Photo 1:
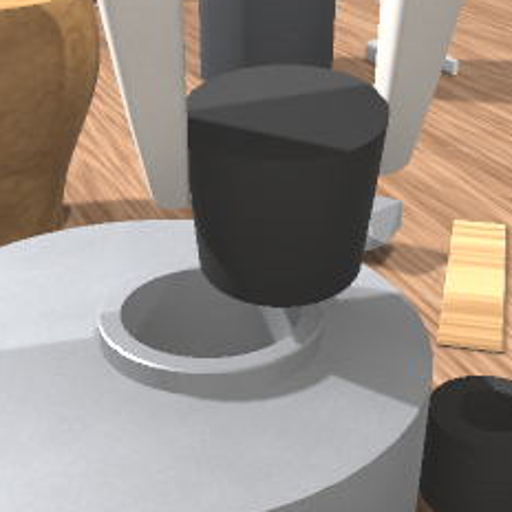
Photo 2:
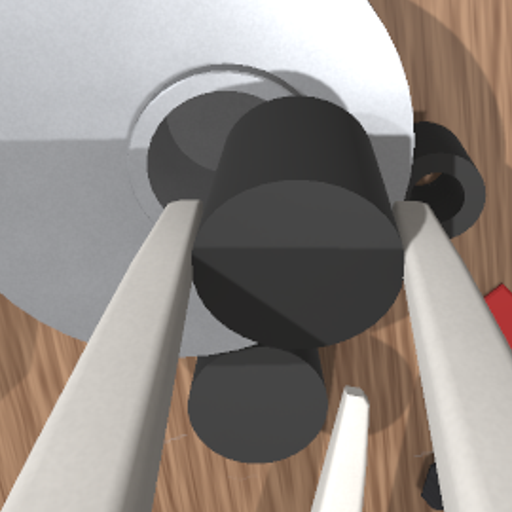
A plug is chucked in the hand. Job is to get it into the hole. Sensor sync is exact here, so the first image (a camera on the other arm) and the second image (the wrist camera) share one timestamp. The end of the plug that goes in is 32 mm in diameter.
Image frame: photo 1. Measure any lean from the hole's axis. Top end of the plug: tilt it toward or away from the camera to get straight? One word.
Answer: away

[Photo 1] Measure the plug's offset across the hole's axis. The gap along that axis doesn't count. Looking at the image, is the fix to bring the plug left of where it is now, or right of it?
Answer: The fix is to bring it left.

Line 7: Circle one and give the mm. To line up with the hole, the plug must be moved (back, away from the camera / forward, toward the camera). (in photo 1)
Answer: Forward, toward the camera, 8 mm

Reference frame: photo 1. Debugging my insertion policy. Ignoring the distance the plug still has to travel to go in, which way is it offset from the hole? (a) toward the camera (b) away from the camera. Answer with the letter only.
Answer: b
